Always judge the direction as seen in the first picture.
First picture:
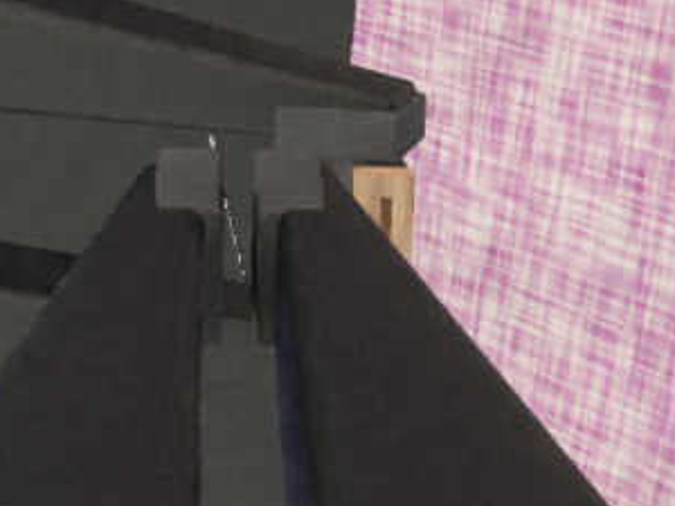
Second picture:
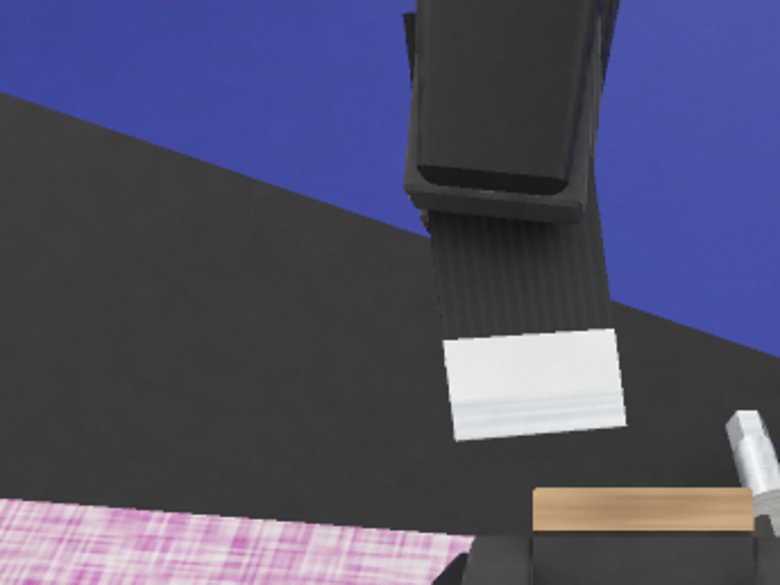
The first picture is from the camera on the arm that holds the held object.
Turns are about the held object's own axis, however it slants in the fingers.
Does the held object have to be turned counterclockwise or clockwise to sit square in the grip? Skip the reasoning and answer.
Clockwise
